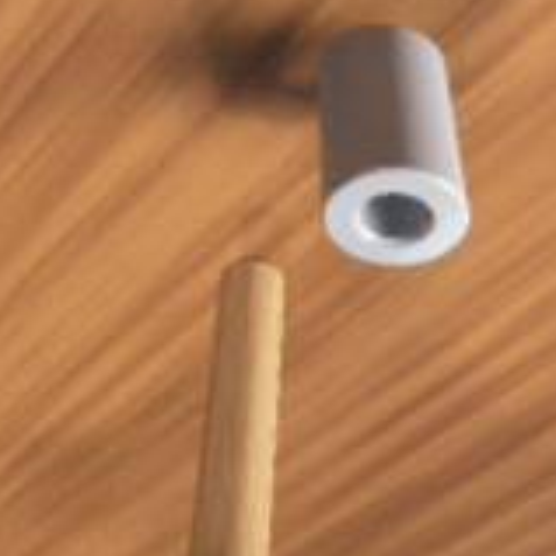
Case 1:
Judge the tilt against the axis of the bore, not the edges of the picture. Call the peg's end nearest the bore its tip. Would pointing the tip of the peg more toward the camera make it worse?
Yes

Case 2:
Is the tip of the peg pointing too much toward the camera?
Yes

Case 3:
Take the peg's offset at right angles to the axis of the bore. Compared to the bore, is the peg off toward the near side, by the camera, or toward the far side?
Toward the far side, 8.0 mm.

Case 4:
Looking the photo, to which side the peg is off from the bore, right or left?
Left

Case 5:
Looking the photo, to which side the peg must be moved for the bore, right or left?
Right

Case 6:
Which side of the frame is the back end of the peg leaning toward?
Left
